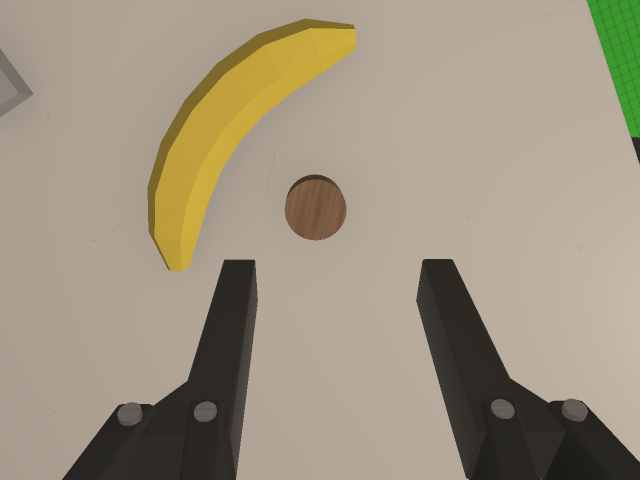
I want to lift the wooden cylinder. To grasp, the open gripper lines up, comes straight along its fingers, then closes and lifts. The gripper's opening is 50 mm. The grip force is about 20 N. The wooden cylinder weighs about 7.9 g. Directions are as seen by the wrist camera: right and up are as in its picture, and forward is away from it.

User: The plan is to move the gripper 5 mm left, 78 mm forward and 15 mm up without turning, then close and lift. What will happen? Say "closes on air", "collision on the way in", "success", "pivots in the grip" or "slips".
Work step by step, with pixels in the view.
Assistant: Open fingertips: (267, 235) and (375, 235)
Their height above the table: 26 mm
Way in: clear.
Between the pads: nothing. They close 4 mm short of it.
Answer: closes on air

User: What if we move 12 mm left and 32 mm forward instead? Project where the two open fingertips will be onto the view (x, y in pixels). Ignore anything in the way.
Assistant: (236, 273) and (370, 273)

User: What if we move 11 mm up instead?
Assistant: (256, 247) and (419, 247)

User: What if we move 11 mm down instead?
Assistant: (256, 318) and (419, 317)

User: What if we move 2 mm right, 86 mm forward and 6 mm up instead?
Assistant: (282, 254) and (387, 254)

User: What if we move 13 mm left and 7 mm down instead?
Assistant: (213, 303) and (376, 302)

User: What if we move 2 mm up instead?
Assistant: (257, 274) and (420, 274)

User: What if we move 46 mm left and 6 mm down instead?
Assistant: (107, 301) and (271, 300)
